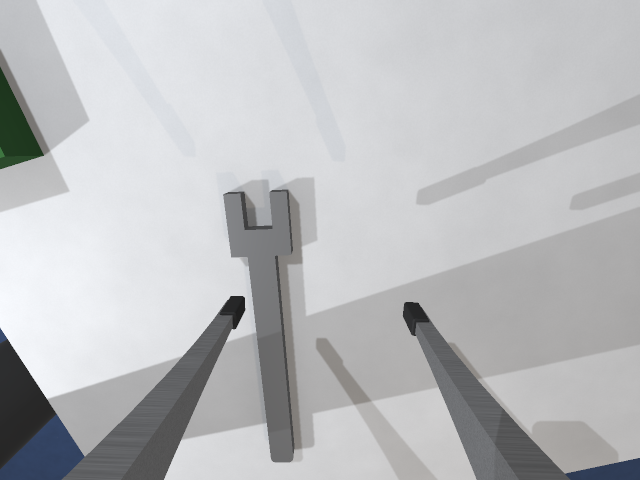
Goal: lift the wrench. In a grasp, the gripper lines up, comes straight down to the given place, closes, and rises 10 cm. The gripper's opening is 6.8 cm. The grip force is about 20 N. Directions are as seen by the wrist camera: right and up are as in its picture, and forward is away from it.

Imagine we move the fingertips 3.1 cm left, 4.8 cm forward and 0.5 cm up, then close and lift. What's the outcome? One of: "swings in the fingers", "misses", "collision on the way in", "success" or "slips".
success
